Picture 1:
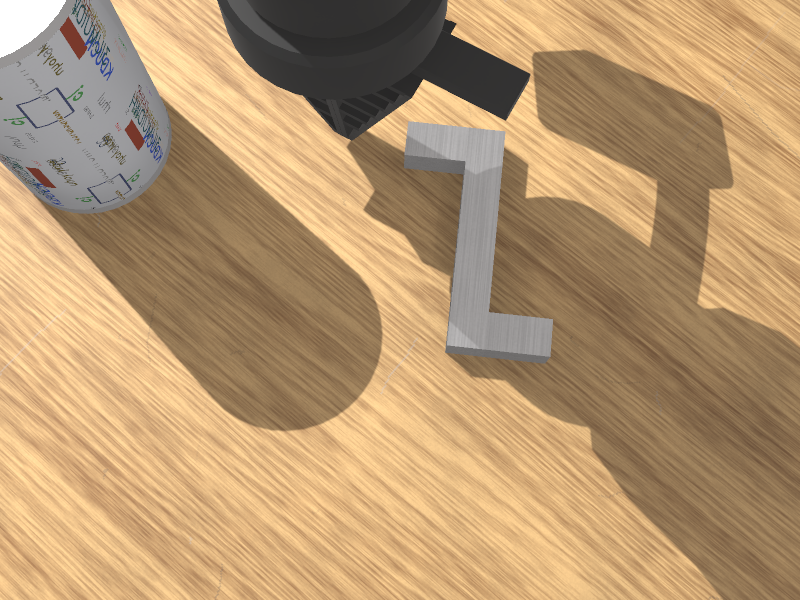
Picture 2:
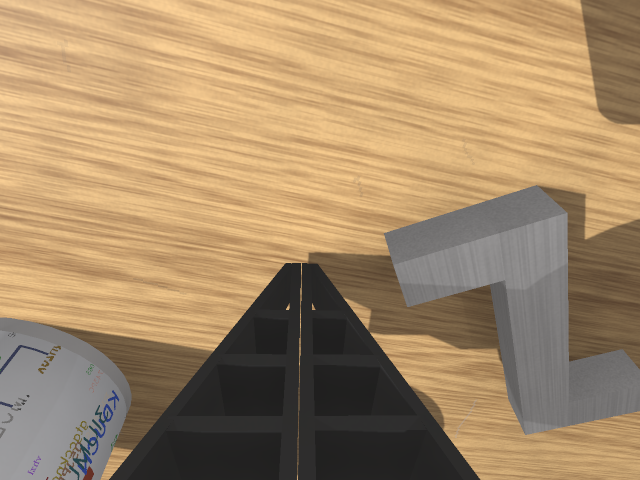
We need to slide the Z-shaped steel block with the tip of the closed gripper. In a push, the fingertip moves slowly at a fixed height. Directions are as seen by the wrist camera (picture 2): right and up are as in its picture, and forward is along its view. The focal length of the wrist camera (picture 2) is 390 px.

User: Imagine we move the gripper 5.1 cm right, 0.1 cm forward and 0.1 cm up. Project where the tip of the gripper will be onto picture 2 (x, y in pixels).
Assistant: [492, 274]

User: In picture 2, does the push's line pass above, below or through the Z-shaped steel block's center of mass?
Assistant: Above it

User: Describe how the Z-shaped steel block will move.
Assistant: It slides, and turns clockwise by about 25° (seen from above).

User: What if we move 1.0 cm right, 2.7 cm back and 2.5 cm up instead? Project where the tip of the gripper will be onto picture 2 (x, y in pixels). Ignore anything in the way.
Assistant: [346, 165]
